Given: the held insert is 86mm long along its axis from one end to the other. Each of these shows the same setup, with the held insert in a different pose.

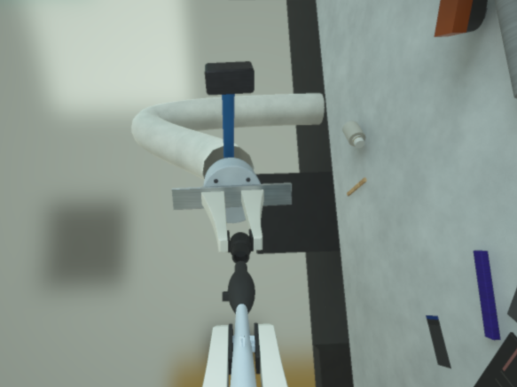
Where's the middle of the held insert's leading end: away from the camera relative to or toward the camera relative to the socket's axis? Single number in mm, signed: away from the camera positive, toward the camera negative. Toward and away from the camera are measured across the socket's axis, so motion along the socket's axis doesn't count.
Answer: 0
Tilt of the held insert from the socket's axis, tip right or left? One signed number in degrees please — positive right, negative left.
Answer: 0
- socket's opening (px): [240, 256]

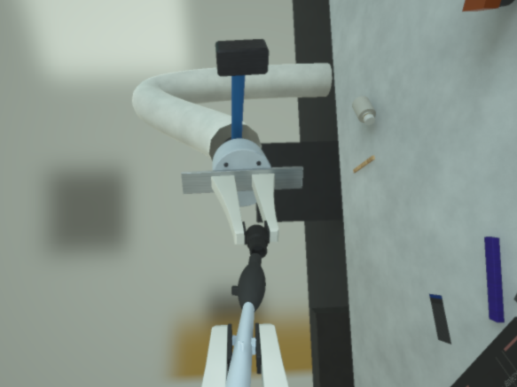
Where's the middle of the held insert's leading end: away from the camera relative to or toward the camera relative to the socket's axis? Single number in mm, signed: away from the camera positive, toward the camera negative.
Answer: -4
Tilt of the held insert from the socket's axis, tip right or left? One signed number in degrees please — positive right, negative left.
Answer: 8
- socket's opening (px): [258, 251]

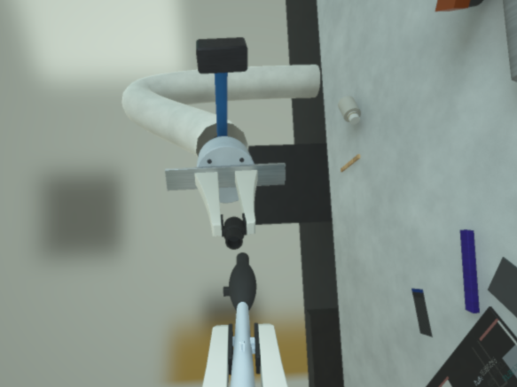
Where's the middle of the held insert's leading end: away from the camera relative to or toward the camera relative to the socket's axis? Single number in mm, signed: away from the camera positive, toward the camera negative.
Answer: 0
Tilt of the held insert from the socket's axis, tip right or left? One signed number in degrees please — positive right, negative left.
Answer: 2
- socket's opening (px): [234, 242]

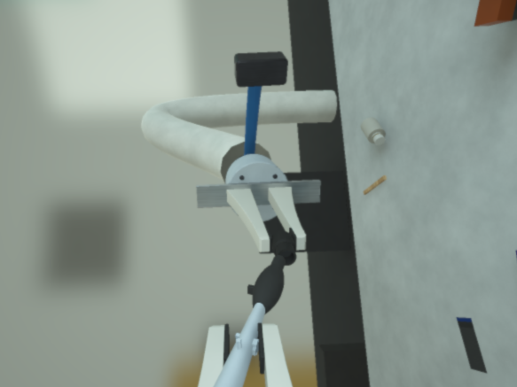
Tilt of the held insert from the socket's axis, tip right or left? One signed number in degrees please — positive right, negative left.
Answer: 21
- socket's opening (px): [287, 257]

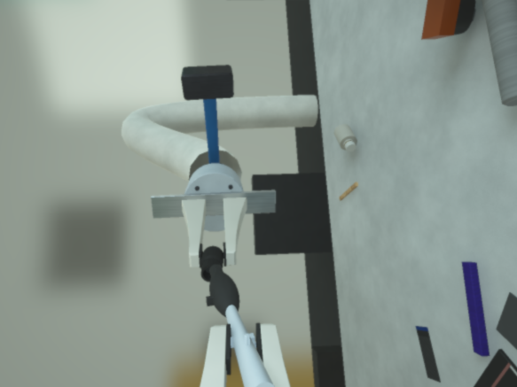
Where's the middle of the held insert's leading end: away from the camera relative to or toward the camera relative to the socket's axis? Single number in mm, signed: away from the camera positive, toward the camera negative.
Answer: -4
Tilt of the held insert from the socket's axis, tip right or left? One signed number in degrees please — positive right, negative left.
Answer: -14
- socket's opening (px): [210, 273]

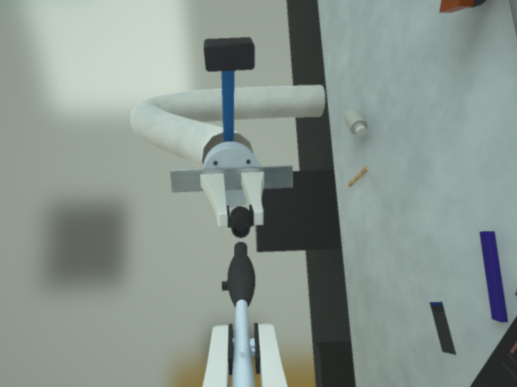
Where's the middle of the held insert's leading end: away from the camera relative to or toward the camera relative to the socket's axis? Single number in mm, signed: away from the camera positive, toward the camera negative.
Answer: 6
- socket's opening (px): [240, 229]

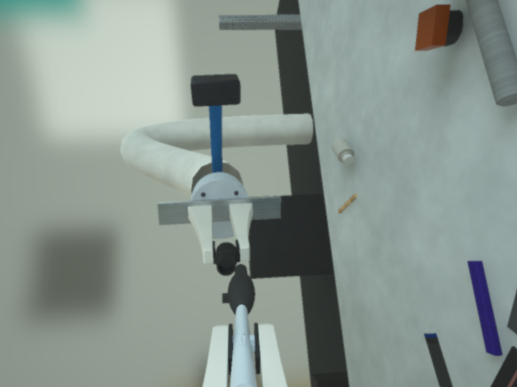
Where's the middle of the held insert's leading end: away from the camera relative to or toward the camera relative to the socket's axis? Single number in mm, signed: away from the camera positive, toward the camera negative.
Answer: 2
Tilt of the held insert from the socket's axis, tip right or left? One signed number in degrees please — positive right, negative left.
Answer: 2
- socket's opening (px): [226, 267]

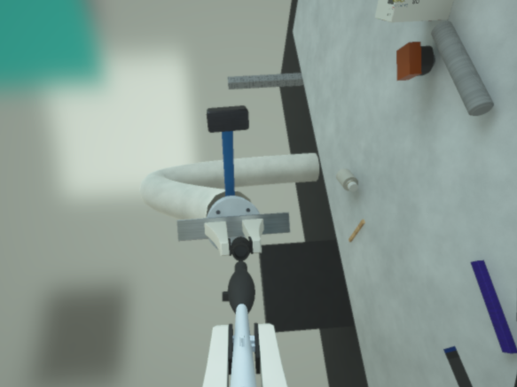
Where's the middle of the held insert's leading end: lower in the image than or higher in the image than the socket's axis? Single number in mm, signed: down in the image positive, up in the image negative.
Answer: 2
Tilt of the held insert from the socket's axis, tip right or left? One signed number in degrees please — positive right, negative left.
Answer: -1
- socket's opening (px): [240, 252]
